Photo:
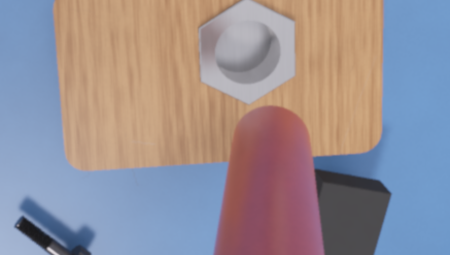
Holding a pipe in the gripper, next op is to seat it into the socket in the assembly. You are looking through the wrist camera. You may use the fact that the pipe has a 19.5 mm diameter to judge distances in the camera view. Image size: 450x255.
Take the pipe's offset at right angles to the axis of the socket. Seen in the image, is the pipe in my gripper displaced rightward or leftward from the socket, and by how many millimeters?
Leftward, 4 mm
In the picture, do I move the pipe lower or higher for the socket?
Move it higher in the picture.
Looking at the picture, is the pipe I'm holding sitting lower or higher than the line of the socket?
lower
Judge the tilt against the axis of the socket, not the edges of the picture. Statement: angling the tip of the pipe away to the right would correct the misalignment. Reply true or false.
false
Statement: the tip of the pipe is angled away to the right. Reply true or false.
true
